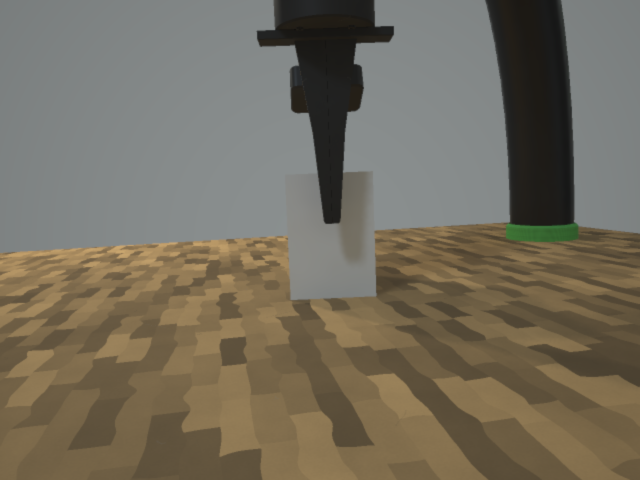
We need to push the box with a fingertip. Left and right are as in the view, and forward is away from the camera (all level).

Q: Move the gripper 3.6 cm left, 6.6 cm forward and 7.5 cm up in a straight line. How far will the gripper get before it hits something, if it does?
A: About 3.1 cm
